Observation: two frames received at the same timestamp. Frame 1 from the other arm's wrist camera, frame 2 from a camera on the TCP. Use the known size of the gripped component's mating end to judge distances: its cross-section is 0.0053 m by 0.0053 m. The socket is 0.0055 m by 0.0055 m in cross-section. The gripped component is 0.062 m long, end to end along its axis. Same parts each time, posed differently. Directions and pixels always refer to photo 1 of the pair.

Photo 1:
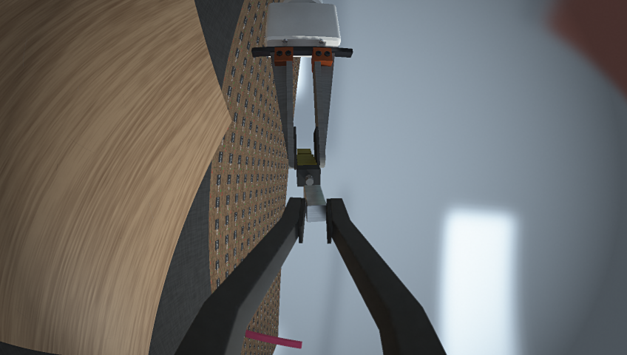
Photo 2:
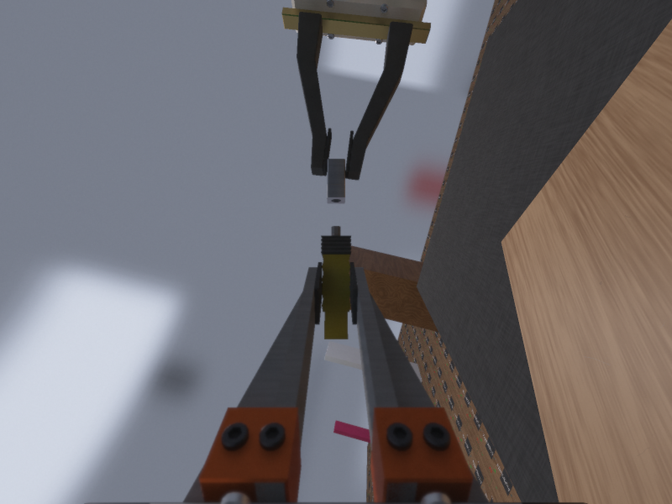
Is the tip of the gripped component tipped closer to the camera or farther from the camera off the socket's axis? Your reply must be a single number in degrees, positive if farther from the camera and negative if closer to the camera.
0
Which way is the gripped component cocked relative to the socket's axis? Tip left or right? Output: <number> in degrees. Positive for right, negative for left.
0
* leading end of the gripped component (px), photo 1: (309, 182)
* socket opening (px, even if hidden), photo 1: (312, 192)
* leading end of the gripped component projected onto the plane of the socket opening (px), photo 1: (312, 192)

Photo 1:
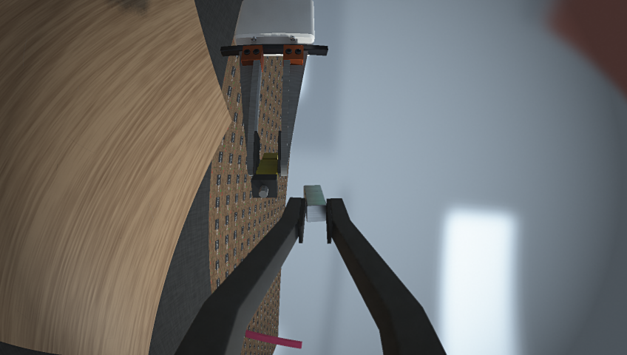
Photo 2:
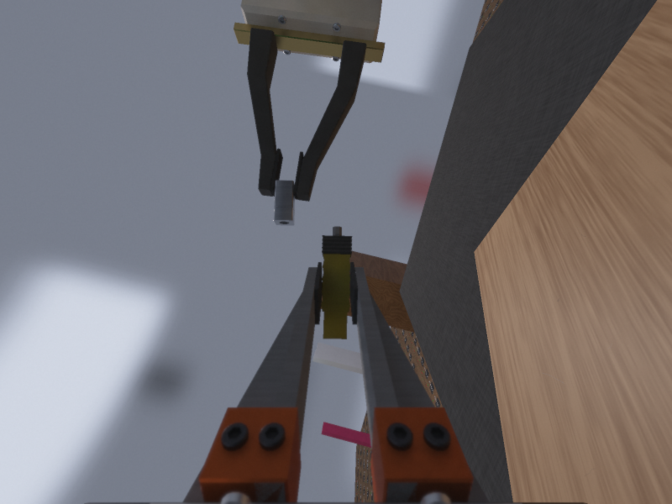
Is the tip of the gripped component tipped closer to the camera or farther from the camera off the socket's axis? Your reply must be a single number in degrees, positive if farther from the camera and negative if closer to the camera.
2
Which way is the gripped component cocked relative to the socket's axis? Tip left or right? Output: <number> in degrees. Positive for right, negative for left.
-1
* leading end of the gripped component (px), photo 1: (263, 194)
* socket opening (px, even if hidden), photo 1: (312, 192)
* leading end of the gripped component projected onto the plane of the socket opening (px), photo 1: (262, 196)

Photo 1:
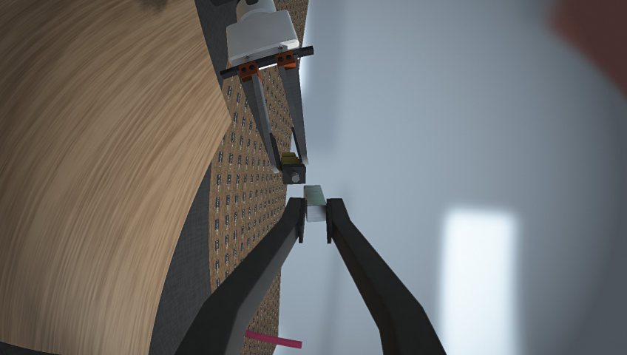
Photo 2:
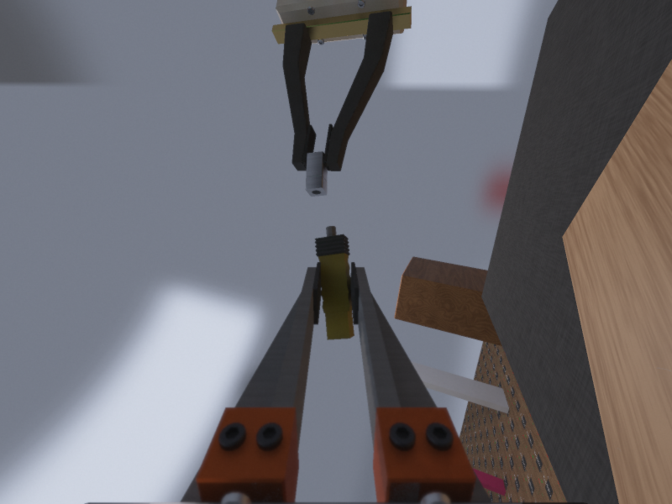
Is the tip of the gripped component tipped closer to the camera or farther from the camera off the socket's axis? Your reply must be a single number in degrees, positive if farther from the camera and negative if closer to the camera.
-4
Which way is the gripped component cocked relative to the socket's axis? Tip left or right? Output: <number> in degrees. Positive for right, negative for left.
6
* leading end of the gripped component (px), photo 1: (295, 178)
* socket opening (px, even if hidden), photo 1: (312, 192)
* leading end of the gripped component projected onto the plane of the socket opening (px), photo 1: (297, 193)

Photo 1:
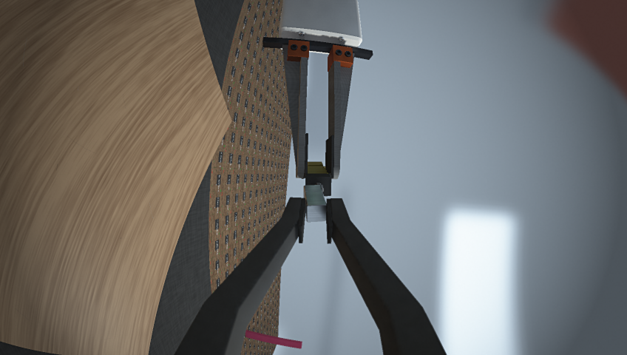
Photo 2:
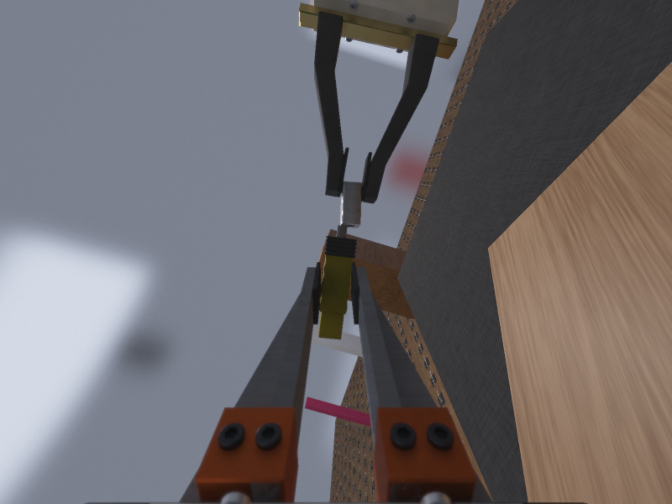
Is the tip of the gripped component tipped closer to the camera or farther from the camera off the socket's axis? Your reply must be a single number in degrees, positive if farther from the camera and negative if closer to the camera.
-9
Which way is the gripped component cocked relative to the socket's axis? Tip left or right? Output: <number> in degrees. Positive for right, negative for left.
-2
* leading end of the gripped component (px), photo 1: (319, 190)
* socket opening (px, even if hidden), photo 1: (312, 192)
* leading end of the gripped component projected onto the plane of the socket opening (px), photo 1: (319, 190)

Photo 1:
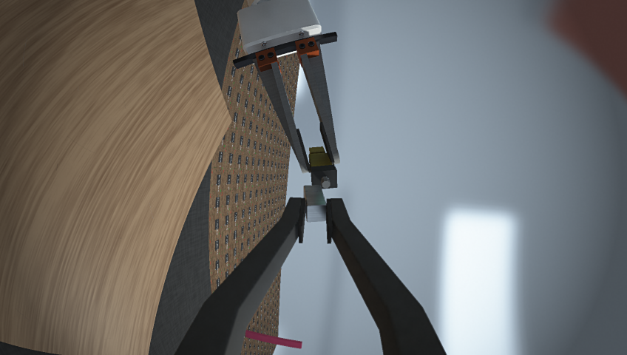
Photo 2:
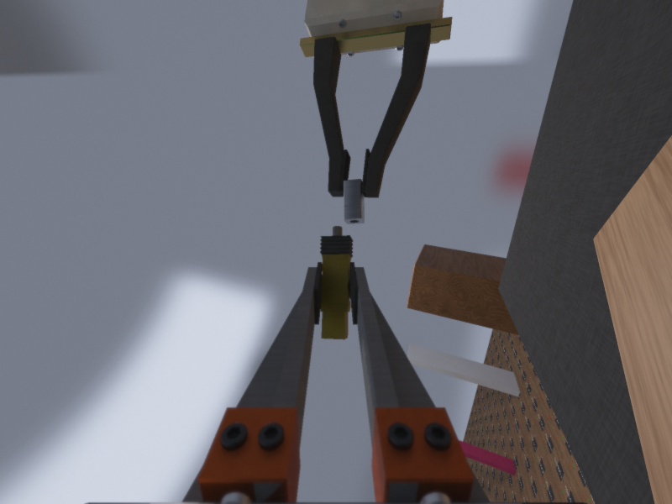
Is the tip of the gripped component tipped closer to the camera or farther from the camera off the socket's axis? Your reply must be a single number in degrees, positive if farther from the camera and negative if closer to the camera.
1
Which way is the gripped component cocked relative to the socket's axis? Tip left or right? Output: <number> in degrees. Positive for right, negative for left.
-1
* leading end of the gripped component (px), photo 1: (326, 184)
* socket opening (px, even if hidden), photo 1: (312, 192)
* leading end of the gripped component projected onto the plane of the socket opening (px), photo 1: (327, 187)

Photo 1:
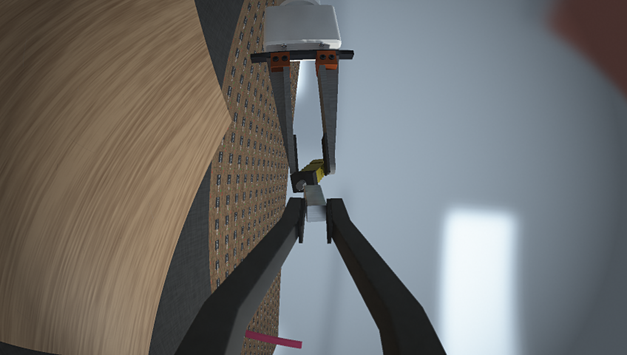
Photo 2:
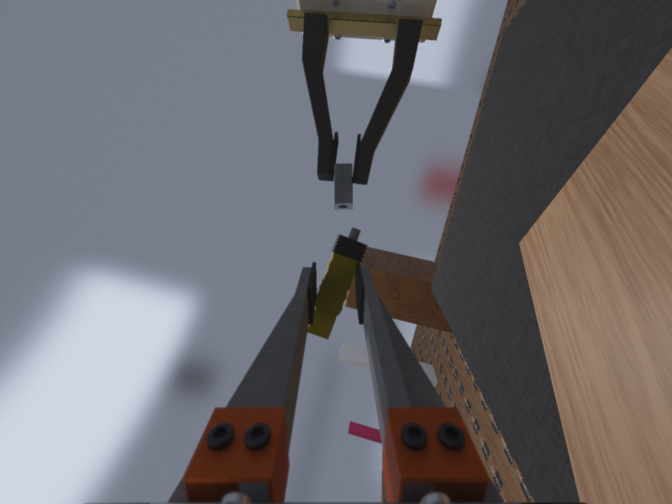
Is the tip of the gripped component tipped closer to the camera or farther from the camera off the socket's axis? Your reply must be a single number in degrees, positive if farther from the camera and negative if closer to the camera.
-10
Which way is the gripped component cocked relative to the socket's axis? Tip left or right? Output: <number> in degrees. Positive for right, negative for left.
-20
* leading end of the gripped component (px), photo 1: (299, 186)
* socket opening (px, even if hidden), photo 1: (312, 192)
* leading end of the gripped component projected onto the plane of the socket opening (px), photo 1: (300, 195)
